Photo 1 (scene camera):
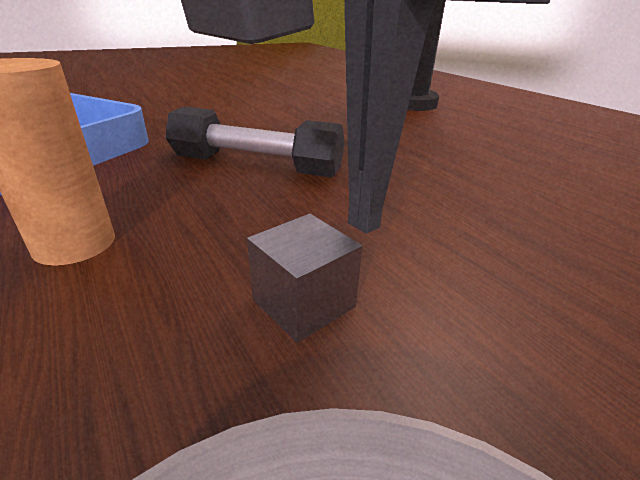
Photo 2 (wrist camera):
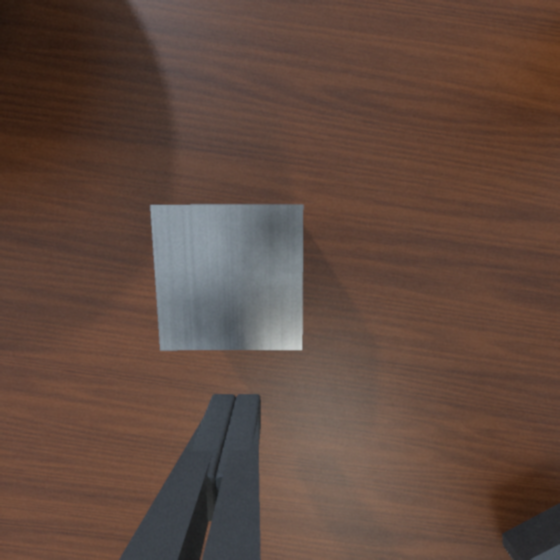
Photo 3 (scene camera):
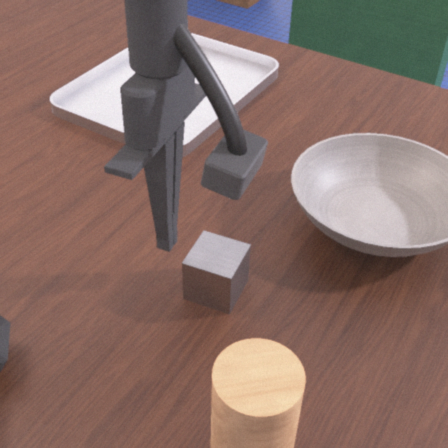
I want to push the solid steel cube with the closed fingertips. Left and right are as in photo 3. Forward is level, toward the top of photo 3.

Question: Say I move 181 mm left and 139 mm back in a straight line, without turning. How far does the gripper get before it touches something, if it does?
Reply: About 147 mm
